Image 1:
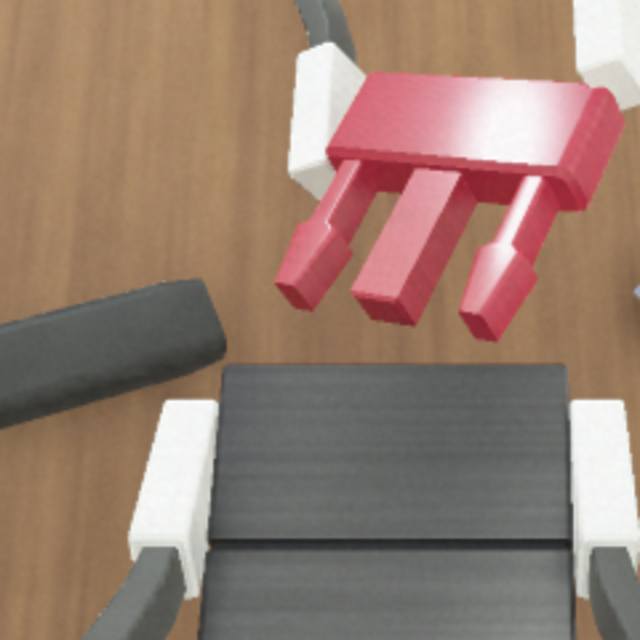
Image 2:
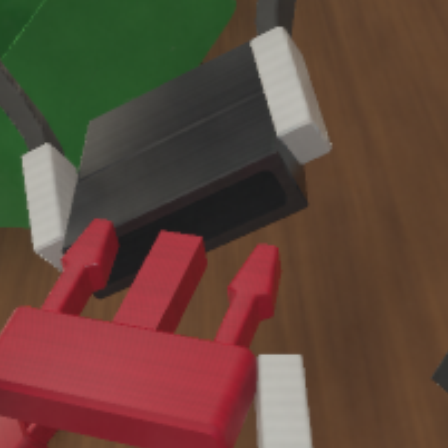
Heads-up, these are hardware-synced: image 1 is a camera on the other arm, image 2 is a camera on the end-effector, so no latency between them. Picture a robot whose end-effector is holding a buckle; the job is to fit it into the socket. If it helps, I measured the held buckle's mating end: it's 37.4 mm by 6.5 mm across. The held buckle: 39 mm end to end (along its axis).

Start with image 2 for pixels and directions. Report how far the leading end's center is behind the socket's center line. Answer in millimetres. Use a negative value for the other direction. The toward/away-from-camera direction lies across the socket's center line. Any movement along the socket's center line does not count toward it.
-3.1
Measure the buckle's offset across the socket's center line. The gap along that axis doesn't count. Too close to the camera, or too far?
Too close.
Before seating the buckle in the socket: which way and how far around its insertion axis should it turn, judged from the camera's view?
counterclockwise 23°
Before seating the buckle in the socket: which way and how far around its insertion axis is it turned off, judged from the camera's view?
clockwise 23°
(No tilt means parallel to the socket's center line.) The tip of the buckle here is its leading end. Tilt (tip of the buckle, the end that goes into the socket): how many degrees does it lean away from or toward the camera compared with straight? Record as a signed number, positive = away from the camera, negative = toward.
-14°
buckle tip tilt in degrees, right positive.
18
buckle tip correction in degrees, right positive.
-18
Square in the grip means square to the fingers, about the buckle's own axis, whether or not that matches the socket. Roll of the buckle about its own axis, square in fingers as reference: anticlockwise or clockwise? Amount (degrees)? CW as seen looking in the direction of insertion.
anticlockwise, 9 degrees
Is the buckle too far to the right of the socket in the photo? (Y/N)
Y
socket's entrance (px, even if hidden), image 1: (397, 383)
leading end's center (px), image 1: (382, 311)
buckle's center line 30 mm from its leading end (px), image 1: (470, 140)
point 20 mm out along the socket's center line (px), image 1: (401, 250)
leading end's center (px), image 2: (185, 245)
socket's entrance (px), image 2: (182, 229)
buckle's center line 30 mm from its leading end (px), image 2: (116, 379)
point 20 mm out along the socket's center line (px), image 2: (178, 296)
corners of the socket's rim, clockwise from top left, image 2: (78, 255), (270, 167), (291, 202), (102, 287)
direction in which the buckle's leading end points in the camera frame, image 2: [0.35, -0.71, 0.61]
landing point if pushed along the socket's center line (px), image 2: (187, 215)
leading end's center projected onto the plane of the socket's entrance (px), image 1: (379, 376)
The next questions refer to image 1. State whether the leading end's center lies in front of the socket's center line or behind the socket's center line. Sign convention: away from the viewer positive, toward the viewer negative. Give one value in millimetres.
-2.1
